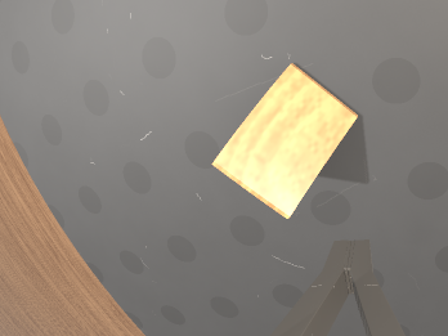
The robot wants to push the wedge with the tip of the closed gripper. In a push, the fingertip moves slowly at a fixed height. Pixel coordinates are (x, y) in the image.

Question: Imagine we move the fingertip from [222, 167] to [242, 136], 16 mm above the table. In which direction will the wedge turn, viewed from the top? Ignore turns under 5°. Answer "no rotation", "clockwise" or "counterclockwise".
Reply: clockwise

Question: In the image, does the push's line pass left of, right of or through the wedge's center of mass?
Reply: Left of it
